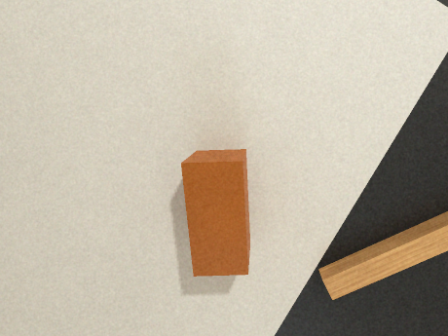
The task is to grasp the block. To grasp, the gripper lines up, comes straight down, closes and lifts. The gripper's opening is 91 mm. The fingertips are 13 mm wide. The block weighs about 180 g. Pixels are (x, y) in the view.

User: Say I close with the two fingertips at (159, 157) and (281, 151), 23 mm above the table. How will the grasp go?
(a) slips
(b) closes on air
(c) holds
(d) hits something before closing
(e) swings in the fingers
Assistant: c
